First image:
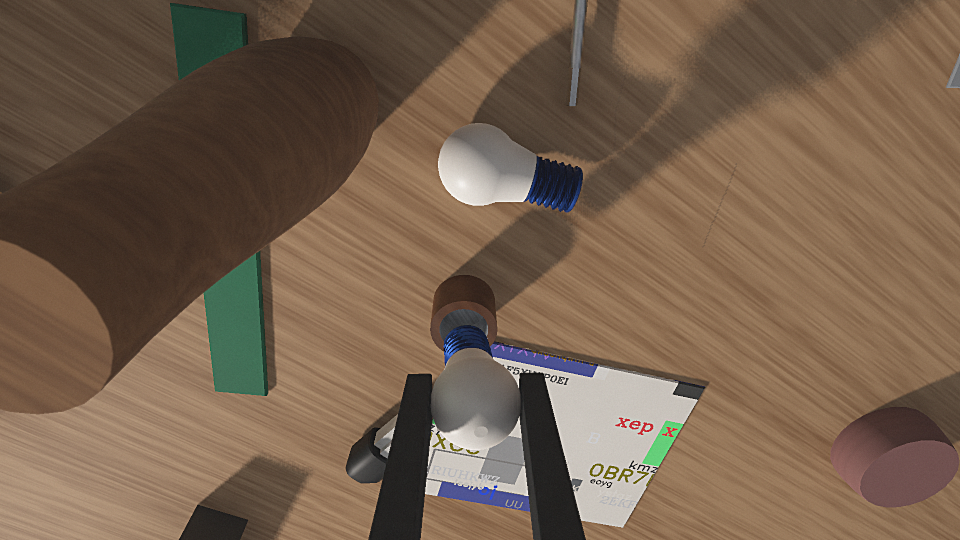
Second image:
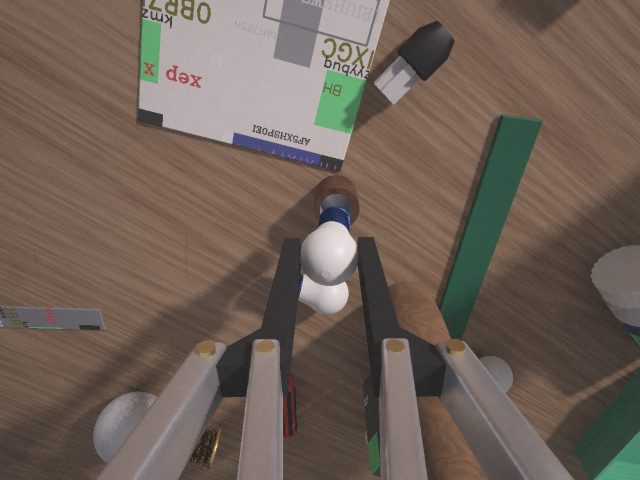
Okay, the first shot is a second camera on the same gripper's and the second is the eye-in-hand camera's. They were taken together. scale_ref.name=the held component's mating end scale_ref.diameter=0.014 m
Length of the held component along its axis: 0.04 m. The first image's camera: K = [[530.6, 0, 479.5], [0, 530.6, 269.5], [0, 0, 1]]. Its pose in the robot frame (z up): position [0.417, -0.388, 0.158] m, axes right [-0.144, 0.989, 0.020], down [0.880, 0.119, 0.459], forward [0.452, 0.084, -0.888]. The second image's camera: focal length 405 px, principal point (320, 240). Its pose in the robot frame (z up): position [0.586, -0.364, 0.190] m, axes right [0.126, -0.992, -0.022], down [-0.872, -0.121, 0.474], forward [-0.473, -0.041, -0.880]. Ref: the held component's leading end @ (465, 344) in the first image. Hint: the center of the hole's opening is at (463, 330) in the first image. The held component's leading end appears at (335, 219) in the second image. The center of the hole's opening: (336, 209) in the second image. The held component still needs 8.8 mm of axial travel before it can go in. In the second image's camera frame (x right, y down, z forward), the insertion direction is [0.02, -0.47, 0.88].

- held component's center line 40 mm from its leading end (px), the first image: (480, 431)
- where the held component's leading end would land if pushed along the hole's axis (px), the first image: (465, 327)
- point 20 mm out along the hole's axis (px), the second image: (337, 228)
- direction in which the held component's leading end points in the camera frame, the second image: [0.11, -0.54, 0.83]
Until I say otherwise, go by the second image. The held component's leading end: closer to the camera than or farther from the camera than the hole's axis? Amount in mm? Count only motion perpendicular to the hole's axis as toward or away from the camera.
farther, 0.8 mm
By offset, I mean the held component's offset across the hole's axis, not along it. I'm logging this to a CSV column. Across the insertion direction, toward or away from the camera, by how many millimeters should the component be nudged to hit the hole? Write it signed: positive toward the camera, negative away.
0.8
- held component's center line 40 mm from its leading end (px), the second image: (326, 274)
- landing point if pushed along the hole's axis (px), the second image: (335, 211)
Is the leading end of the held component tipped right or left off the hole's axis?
right
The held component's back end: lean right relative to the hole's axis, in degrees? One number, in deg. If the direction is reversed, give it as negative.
-5
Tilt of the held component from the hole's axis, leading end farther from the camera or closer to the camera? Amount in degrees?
closer, 5°
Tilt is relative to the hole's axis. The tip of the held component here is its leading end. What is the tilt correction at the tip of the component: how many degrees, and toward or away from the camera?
5° away from the camera
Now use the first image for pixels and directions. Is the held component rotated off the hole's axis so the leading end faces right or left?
left
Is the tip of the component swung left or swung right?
It's swung left.
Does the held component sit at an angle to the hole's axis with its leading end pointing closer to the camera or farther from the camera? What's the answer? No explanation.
farther
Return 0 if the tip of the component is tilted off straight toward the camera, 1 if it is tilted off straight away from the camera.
1
